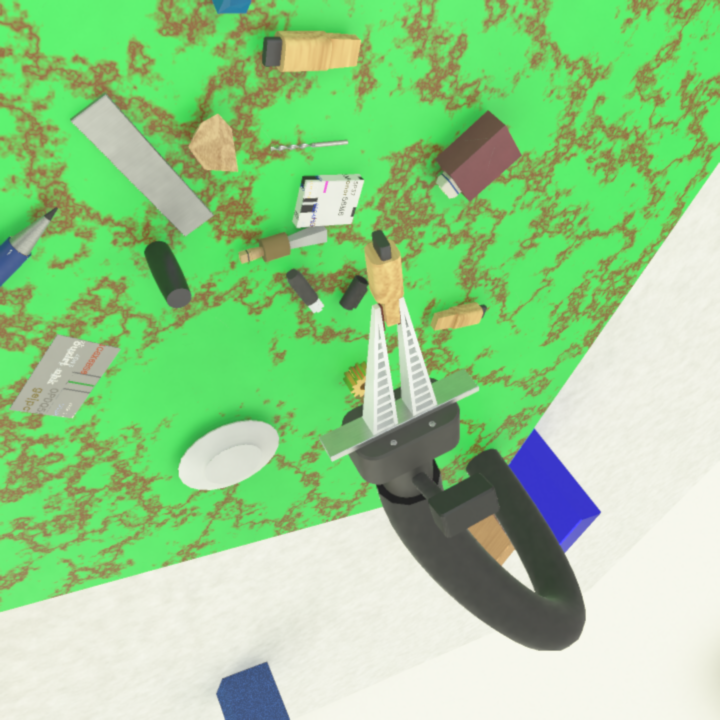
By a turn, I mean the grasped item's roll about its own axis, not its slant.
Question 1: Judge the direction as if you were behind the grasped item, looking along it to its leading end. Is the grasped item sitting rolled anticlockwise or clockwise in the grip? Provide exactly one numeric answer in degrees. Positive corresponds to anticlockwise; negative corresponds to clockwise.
8
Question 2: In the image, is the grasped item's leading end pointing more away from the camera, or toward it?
Toward
